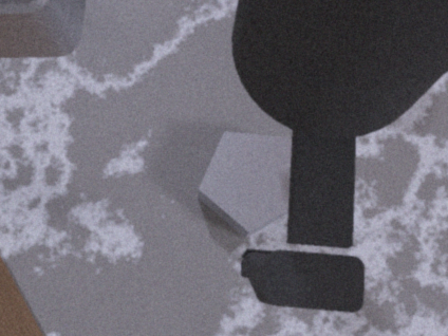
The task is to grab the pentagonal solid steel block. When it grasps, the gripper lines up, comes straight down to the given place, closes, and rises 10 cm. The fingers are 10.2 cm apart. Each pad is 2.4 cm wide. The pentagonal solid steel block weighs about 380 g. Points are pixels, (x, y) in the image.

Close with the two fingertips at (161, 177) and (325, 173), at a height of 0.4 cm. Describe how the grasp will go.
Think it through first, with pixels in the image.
Way in: clear.
The fingers overlap it by 1.5 cm from their tips.
Width at the pads: 6.0 cm
Once gripped, the pads press on it about 20° from head-on.
Weight: about 380 g
Center of mass: (251, 181), 0.6 cm horizontally from the middle of where it's gripped
The pads can hold that.
Answer: It's held firmly, and lifts cleanly.
